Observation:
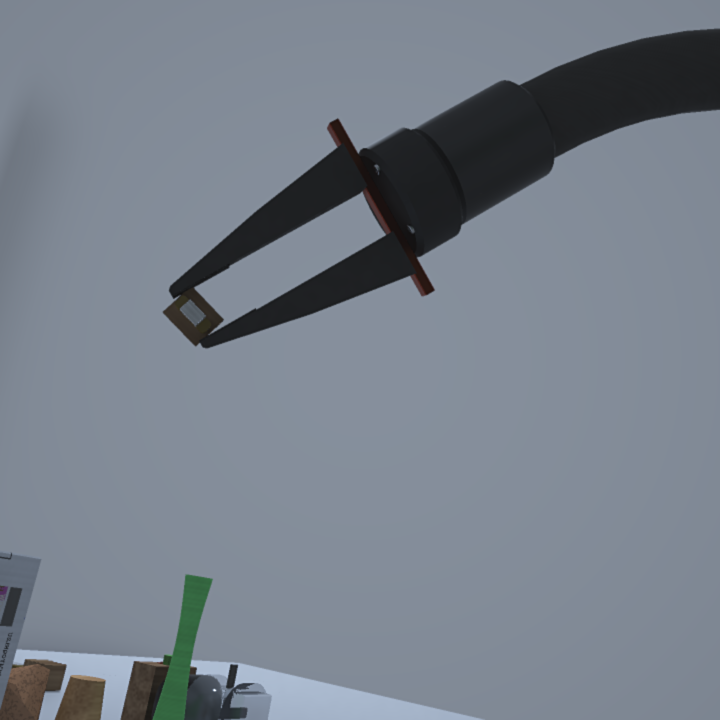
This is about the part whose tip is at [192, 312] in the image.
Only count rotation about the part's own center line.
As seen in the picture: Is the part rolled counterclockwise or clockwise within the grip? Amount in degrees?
Counterclockwise, 13°
